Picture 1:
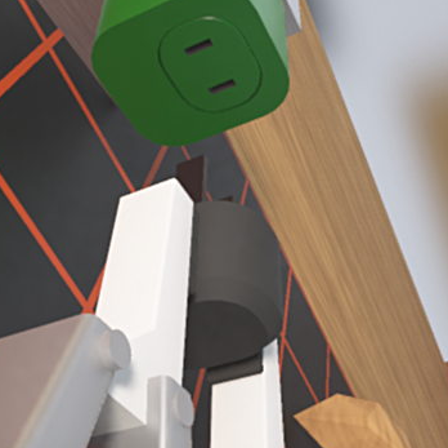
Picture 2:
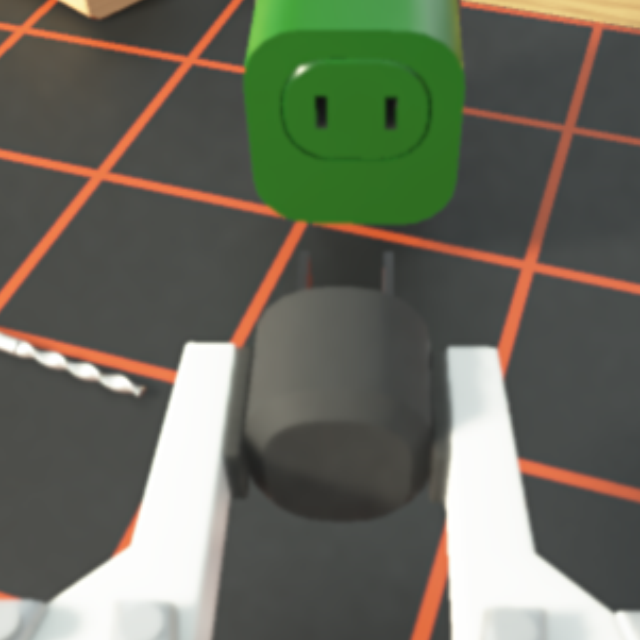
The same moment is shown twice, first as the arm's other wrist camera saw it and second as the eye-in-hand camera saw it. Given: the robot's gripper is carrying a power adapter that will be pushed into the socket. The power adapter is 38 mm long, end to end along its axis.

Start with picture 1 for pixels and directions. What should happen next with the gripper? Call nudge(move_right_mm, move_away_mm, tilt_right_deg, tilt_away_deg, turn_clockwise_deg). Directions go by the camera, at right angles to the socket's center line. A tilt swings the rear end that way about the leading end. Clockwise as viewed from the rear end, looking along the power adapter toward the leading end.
nudge(-0.3, 0.7, 0, 0, 0)

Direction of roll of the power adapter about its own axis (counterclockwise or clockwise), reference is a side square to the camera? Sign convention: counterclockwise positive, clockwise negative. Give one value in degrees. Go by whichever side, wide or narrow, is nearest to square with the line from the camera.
29.3

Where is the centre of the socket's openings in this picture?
[210, 67]

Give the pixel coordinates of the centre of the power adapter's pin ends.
[206, 181]

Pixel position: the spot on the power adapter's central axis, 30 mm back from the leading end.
[201, 297]

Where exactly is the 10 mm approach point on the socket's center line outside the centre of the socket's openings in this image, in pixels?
[209, 92]

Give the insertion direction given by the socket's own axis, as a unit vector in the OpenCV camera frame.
[0.02, -0.75, 0.66]

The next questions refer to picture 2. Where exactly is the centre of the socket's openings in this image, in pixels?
[356, 112]

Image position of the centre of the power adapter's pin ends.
[346, 265]

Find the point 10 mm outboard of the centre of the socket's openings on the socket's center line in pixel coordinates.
[354, 146]

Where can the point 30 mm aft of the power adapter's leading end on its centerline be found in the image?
[340, 421]

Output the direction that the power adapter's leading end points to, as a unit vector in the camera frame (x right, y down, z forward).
[0.02, -0.75, 0.66]

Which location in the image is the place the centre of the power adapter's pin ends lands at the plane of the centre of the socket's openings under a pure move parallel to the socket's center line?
[353, 110]

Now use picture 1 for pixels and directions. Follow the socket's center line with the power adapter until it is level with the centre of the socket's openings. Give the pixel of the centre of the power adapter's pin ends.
[212, 65]
